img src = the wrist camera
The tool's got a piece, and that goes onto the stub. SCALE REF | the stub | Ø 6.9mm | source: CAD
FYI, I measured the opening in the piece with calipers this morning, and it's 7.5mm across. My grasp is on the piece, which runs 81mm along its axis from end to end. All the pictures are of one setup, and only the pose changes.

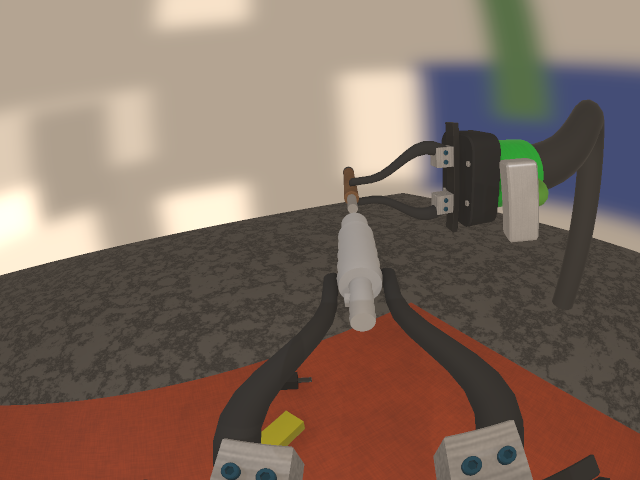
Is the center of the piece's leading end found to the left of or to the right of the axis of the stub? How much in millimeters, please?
0.0 mm
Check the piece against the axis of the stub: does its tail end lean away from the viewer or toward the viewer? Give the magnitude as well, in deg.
0°
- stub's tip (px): [352, 208]
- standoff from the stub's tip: 27.0 mm

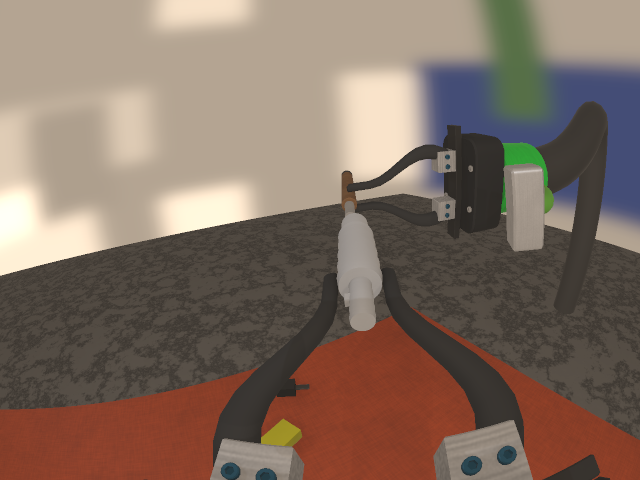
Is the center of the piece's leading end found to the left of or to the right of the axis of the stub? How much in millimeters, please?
2.1 mm right
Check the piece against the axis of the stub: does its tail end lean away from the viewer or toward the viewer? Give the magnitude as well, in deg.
0°
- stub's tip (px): [350, 216]
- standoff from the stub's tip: 17.4 mm

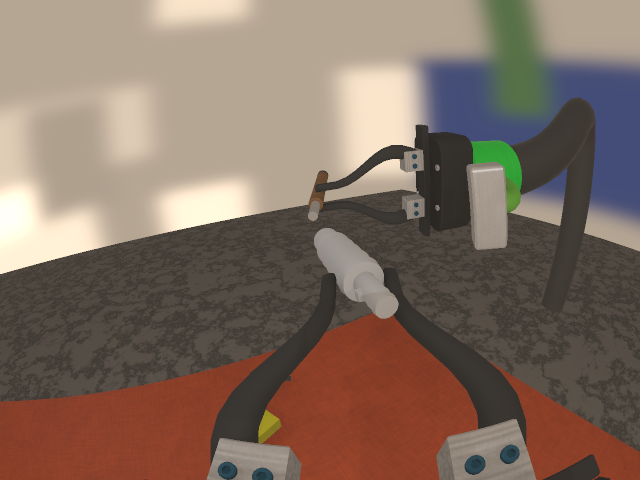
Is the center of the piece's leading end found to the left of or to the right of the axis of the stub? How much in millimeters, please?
11.2 mm right
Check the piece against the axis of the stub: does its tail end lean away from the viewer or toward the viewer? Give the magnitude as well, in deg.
14° toward
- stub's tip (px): [312, 216]
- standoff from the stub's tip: 29.8 mm

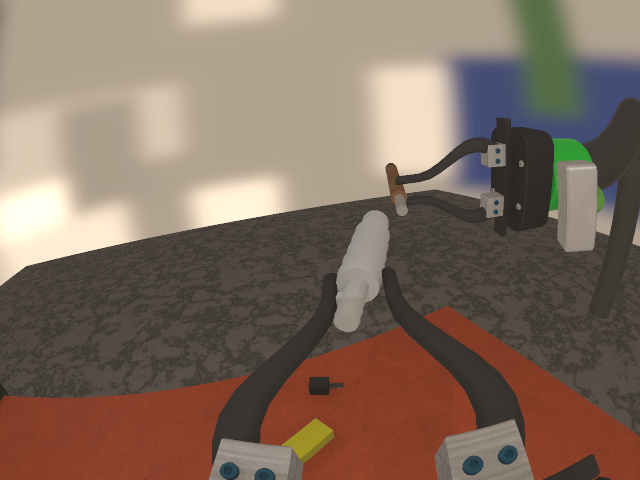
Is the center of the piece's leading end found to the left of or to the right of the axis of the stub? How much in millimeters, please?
16.8 mm left
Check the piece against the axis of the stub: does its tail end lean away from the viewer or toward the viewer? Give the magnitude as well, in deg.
0°
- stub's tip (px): [402, 210]
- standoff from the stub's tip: 10.9 mm

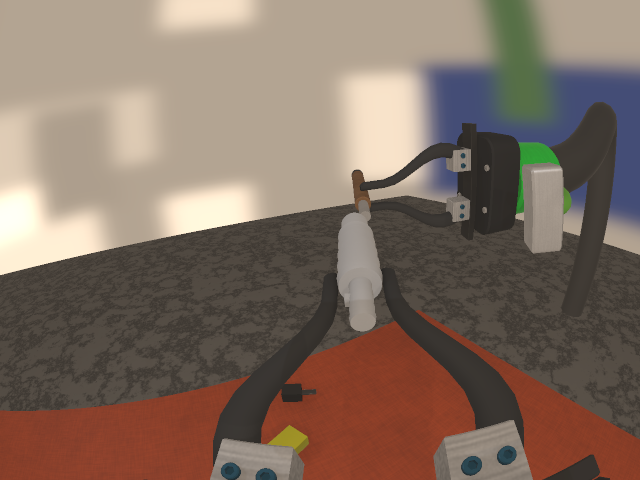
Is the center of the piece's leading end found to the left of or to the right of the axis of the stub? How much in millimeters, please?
7.1 mm left
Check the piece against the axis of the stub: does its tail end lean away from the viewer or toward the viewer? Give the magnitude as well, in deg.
1° away
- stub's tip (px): [365, 216]
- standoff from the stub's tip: 9.1 mm

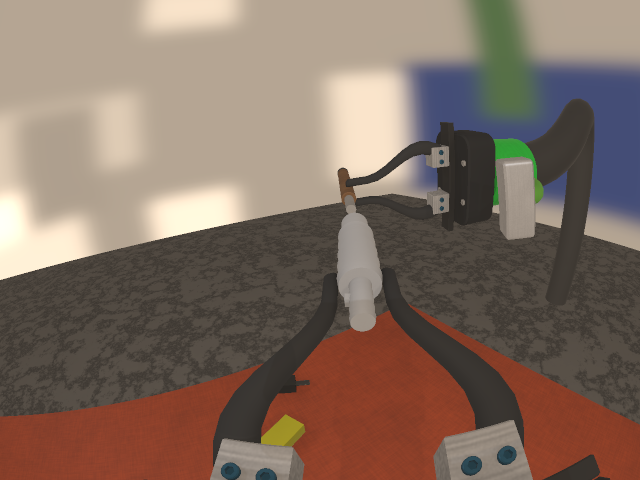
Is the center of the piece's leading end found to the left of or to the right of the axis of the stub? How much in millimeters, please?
0.0 mm
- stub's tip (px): [351, 209]
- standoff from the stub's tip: 26.1 mm

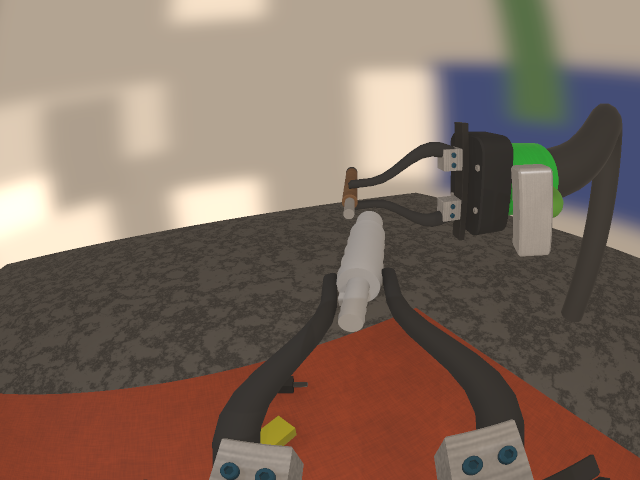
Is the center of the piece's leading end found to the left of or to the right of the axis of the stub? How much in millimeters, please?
12.6 mm right
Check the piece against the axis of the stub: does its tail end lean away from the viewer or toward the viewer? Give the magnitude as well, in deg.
1° away
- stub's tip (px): [348, 214]
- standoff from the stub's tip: 12.9 mm

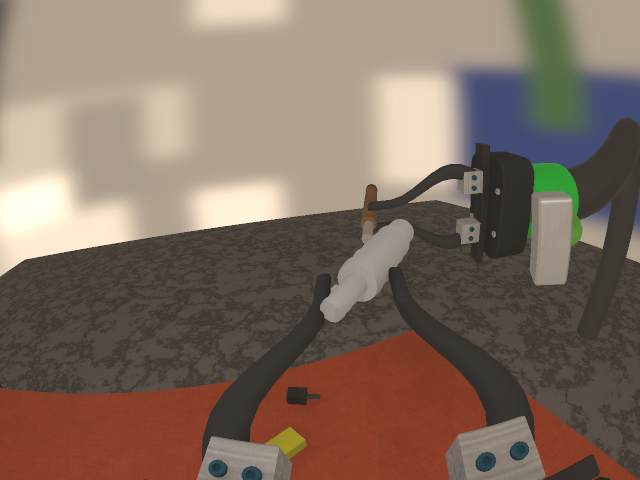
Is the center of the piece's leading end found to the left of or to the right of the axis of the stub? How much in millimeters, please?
20.7 mm right
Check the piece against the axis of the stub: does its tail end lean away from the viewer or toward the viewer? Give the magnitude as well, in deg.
4° toward
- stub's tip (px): [367, 239]
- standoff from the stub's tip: 9.7 mm
